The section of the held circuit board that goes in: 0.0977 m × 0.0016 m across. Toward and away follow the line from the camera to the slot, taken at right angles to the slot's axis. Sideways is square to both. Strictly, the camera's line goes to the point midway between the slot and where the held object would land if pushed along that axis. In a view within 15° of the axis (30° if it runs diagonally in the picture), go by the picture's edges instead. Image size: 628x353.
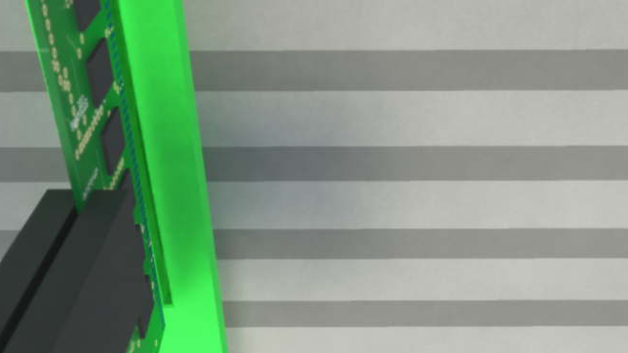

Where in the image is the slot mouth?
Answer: [136, 138]
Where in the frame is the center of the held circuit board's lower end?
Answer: [133, 158]
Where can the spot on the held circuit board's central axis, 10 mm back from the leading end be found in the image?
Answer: [124, 181]
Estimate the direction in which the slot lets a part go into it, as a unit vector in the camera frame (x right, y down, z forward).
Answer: [0.00, -0.58, 0.81]
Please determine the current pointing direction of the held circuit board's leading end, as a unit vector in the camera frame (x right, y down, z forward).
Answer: [-0.04, -0.58, 0.82]
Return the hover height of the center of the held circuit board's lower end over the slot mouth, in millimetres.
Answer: 5.4
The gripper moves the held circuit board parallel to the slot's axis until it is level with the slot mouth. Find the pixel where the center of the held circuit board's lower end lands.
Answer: [138, 147]
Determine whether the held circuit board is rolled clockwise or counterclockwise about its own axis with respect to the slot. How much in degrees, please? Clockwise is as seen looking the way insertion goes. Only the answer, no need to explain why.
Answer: 1° clockwise
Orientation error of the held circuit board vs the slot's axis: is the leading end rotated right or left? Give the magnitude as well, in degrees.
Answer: 2° left
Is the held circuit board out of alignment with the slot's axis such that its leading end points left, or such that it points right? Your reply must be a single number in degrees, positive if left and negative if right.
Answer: +2
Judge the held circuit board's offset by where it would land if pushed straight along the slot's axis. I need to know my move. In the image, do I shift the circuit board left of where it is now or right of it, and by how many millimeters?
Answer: Left of it, 1.3 mm
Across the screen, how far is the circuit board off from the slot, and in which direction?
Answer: 1.3 mm to the right
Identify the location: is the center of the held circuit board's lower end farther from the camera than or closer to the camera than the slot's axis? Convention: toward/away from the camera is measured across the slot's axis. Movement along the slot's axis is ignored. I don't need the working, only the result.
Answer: farther
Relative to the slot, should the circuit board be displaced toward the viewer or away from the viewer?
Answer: Toward the viewer
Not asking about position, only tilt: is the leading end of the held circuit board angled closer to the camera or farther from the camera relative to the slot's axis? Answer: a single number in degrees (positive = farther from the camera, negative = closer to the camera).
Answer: +1
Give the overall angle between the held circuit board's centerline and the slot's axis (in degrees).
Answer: 2
